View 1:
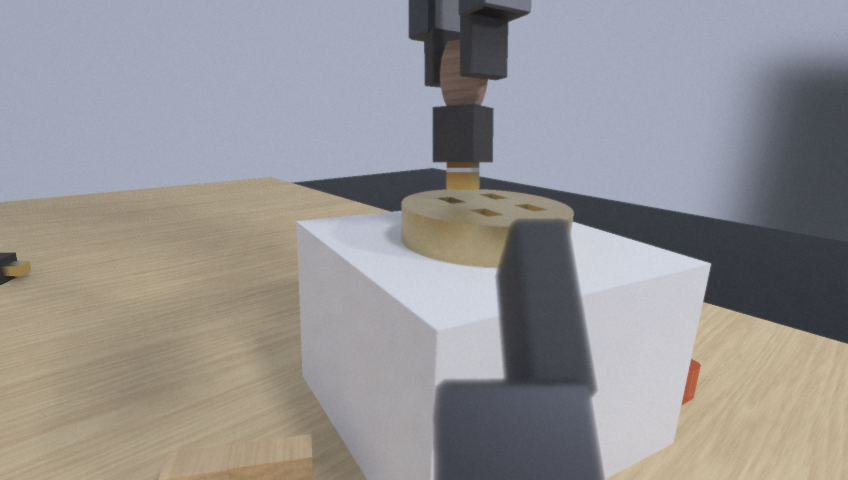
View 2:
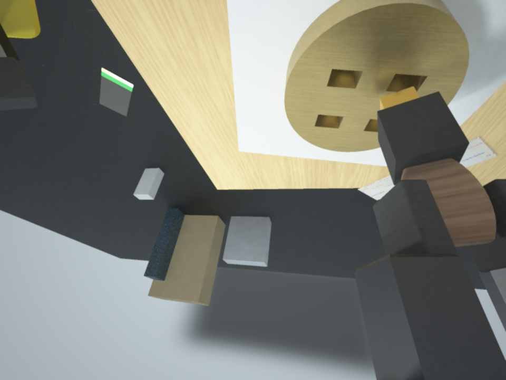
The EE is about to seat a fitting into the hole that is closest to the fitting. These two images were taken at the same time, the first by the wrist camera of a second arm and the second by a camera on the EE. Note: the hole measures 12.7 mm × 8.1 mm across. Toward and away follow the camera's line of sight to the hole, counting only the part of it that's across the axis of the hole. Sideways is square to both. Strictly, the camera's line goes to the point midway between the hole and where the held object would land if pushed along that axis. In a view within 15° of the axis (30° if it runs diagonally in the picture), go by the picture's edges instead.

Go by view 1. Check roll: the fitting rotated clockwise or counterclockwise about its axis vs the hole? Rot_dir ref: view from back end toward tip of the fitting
Counterclockwise
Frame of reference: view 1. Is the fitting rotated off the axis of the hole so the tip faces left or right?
Right
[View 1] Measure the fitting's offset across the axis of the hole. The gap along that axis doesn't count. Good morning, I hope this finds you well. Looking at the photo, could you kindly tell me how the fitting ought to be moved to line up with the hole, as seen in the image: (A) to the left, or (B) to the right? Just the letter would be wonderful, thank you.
A
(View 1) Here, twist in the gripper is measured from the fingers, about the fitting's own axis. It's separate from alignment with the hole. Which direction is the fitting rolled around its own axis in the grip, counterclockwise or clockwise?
Counterclockwise
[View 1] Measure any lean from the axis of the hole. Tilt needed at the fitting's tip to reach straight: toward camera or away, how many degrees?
Away, 8°
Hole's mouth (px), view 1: (451, 200)
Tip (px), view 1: (462, 189)
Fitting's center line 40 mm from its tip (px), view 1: (463, 96)
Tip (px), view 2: (395, 98)
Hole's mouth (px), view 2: (405, 83)
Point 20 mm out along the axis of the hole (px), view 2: (417, 116)
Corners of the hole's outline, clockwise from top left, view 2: (395, 73), (427, 76), (415, 93), (385, 91)
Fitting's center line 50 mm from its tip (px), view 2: (443, 204)
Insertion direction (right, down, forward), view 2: [0.13, -0.85, 0.51]
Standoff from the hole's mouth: 5.2 mm
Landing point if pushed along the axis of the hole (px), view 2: (393, 91)
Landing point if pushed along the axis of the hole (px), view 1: (462, 200)
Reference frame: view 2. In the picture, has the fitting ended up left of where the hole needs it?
Yes
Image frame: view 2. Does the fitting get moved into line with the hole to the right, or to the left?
right
